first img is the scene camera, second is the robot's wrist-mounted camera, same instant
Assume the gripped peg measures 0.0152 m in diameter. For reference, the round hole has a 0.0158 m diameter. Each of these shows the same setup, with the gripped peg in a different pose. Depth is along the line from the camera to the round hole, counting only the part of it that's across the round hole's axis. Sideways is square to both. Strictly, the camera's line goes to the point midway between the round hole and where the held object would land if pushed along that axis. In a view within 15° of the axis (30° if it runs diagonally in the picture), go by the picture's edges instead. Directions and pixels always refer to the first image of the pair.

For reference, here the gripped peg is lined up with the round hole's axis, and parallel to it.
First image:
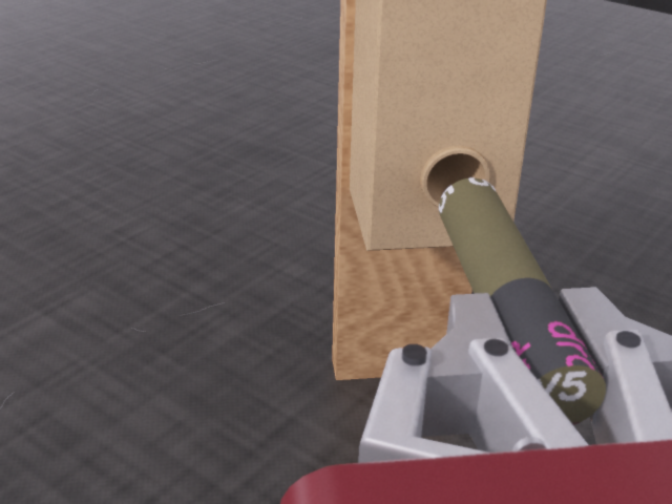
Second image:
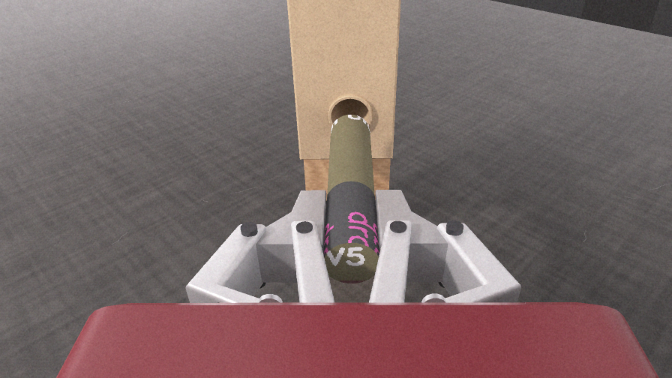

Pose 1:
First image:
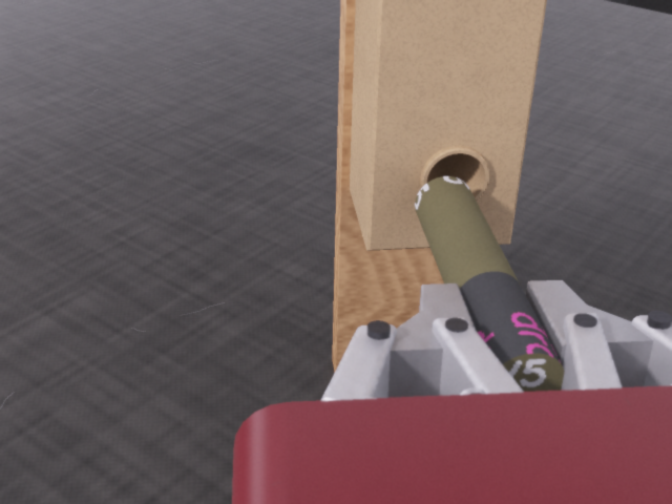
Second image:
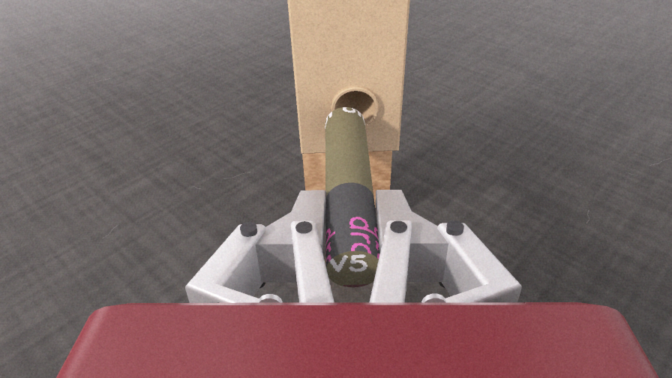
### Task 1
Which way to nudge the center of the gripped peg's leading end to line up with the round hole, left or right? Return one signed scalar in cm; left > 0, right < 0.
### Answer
-0.5
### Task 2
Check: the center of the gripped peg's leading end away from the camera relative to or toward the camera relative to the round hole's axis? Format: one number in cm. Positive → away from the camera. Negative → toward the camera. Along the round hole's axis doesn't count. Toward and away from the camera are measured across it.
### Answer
+0.2
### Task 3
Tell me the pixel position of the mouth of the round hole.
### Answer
[456, 180]
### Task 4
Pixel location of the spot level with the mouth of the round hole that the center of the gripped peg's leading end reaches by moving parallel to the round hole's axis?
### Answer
[439, 194]
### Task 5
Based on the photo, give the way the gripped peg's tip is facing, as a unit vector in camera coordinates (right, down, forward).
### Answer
[-0.13, -0.53, 0.84]
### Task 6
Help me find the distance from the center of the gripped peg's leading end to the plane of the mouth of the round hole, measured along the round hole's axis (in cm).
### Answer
0.4

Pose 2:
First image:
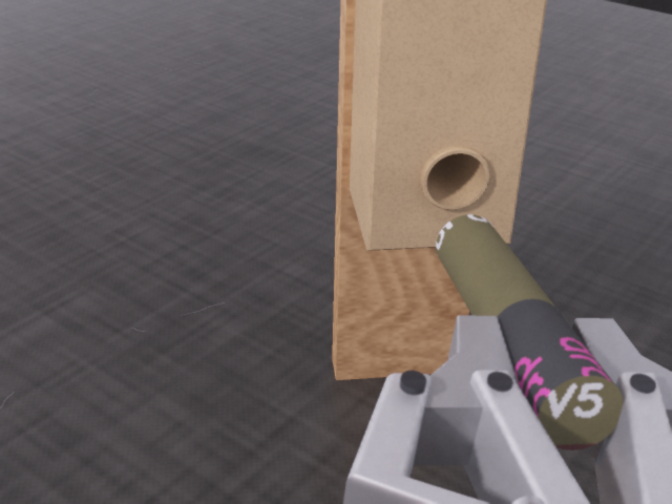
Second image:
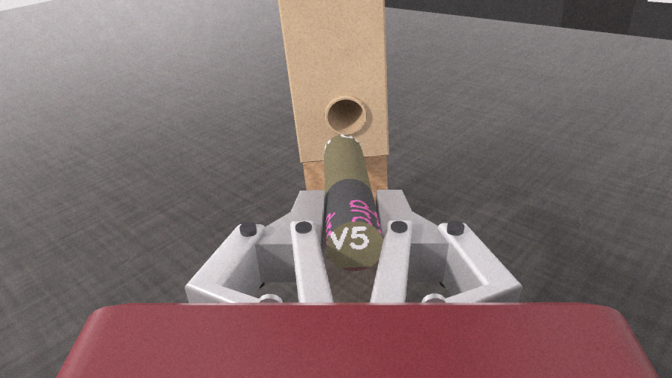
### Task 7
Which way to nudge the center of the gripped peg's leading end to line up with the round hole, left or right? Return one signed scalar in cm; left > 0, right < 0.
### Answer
-0.5
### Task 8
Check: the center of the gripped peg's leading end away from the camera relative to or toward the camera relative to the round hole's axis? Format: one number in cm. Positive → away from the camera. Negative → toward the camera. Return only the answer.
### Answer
+0.3
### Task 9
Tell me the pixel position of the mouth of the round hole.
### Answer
[456, 180]
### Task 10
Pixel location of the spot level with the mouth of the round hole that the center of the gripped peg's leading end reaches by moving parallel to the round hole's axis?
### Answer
[445, 197]
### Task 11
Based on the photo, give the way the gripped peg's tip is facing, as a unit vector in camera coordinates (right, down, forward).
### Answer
[-0.14, -0.41, 0.90]
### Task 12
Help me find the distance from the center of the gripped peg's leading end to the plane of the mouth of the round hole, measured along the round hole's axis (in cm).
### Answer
2.3

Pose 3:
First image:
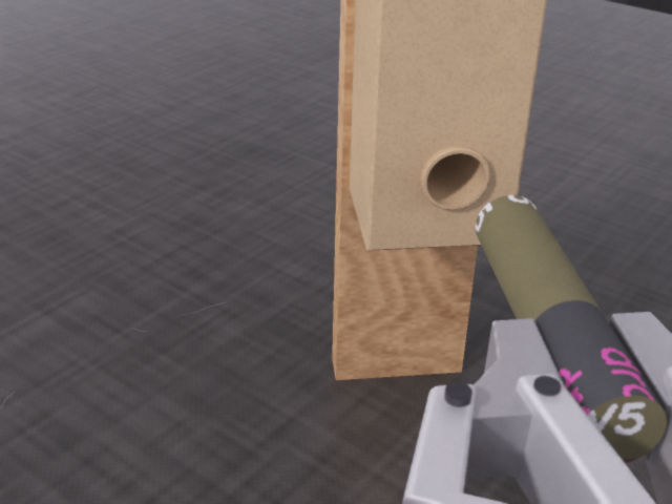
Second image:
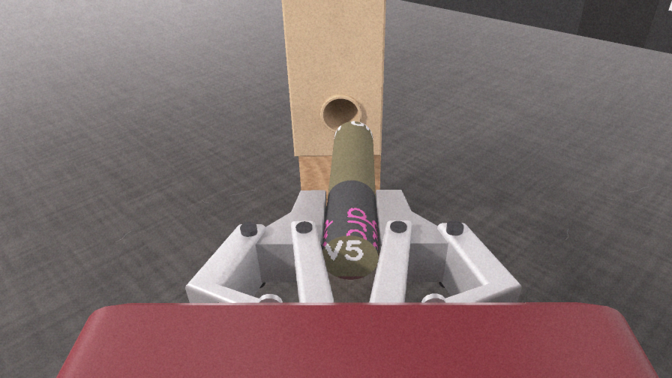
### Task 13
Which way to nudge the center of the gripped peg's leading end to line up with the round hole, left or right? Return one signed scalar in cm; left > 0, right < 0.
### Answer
+0.6
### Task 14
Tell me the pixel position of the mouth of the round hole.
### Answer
[456, 180]
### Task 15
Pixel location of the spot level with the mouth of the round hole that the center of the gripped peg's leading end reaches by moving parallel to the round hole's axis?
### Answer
[477, 170]
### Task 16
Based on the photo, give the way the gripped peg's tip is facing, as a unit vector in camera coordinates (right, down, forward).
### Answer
[-0.10, -0.50, 0.86]
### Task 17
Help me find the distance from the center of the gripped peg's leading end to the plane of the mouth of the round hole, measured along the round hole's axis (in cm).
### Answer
2.8

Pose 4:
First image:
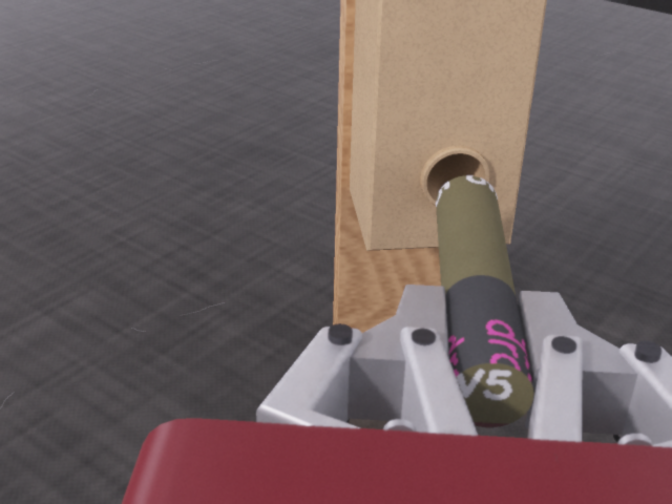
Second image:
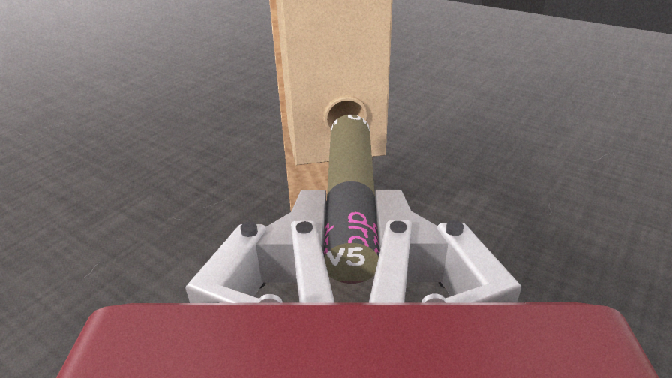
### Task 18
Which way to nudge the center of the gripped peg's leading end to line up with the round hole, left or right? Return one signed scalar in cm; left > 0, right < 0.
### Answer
0.0
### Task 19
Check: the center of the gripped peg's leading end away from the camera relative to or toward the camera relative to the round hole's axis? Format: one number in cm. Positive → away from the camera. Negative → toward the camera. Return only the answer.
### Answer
-0.2
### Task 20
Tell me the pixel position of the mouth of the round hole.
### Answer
[456, 180]
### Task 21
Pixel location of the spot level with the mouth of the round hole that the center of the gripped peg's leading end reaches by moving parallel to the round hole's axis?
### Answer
[453, 176]
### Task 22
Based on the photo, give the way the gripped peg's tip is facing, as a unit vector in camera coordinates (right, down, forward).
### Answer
[0.06, -0.53, 0.85]
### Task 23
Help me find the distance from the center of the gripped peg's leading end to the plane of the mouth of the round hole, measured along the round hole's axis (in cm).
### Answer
1.4
